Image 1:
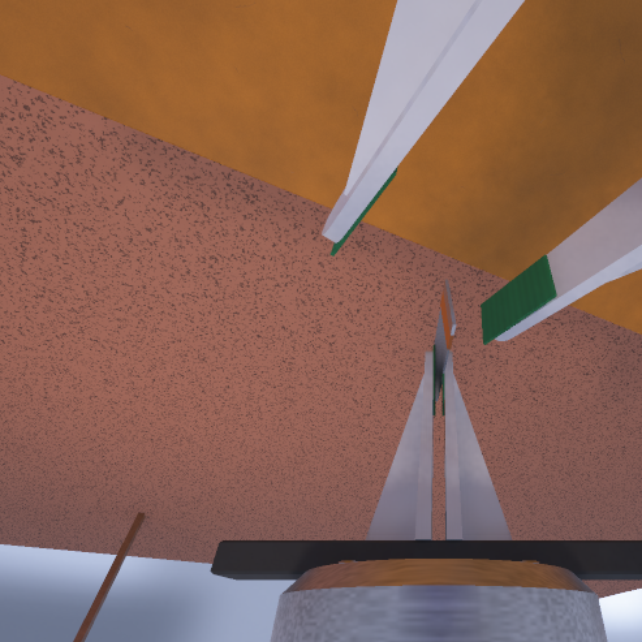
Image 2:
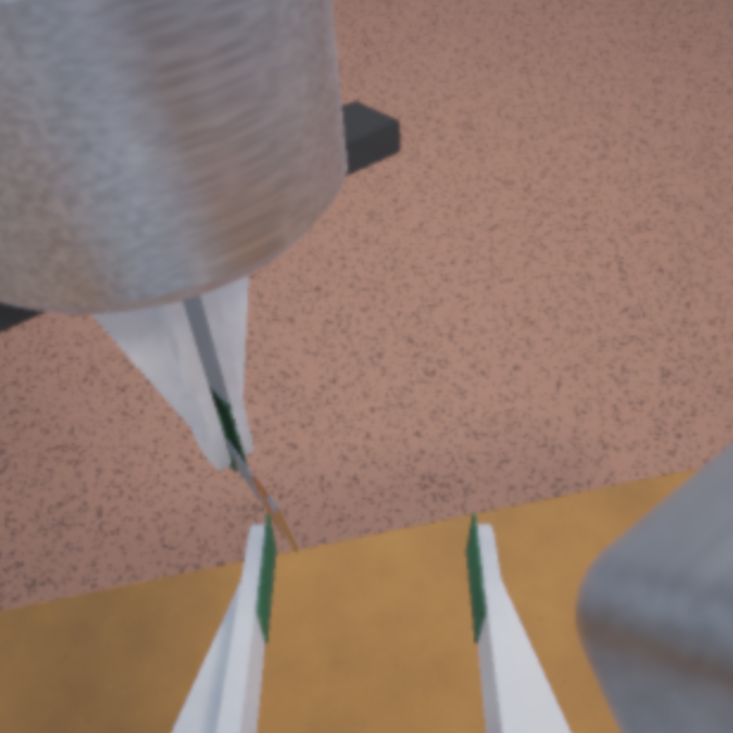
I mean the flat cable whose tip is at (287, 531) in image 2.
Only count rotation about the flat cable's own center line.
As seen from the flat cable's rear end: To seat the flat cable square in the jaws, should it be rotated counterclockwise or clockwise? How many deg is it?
7° counterclockwise
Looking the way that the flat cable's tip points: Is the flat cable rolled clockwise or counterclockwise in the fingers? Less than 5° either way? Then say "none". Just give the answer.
Clockwise
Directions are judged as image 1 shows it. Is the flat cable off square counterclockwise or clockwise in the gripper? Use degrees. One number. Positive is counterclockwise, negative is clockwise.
7
